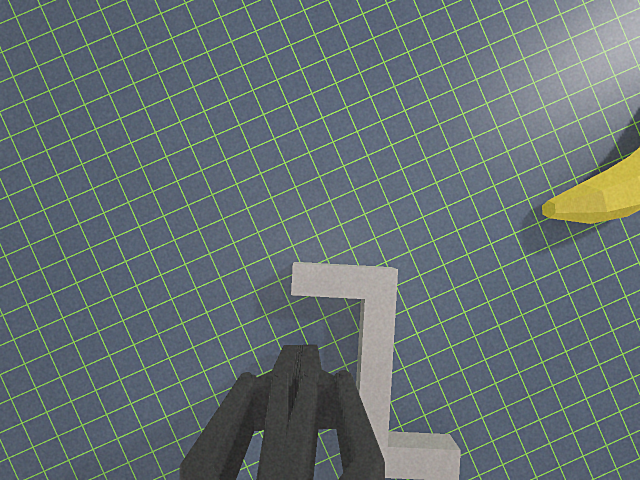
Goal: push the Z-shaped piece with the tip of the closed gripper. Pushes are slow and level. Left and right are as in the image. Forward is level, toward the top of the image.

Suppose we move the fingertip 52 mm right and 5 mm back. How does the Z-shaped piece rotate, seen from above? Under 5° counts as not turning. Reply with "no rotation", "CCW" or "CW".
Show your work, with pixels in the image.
The push goes from [300, 360] to [389, 368].
In the image, it goes mostly right.
The center of mass is at [373, 367].
The push's line passes through the center of mass.
Pushing right, through the center of mass, slides it with almost no turn.
Answer: no rotation

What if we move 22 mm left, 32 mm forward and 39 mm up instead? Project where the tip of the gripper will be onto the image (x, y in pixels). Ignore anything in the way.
[245, 328]

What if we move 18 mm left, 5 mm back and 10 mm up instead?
[266, 378]
